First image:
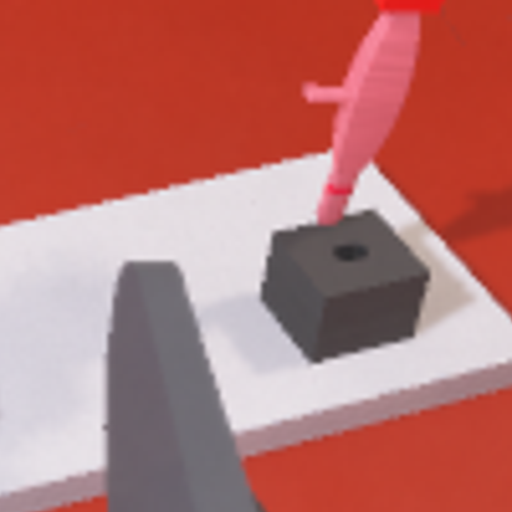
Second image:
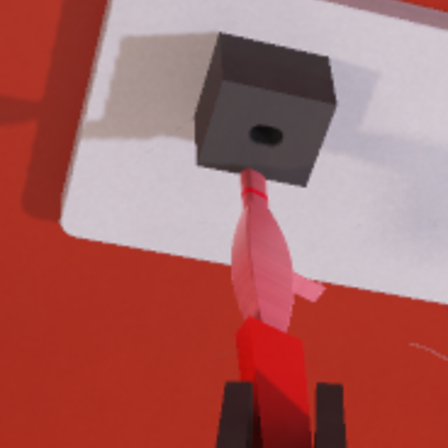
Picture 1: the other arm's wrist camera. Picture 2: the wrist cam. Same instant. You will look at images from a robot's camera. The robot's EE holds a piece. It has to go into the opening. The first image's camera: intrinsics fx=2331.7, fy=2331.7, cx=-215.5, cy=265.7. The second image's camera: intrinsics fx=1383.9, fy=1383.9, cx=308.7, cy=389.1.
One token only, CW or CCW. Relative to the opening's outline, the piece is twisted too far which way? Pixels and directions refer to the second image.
CW
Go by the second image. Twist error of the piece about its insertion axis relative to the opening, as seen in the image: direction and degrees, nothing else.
clockwise 16°
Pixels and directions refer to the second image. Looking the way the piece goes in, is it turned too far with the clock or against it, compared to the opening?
With it
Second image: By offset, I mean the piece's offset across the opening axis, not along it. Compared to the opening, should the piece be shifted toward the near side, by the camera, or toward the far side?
Toward the near side, 5 mm.
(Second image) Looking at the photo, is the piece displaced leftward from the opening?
Yes
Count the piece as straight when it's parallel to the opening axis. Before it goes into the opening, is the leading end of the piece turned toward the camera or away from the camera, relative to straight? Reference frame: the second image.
away
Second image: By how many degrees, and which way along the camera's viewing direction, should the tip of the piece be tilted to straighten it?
7° toward the camera
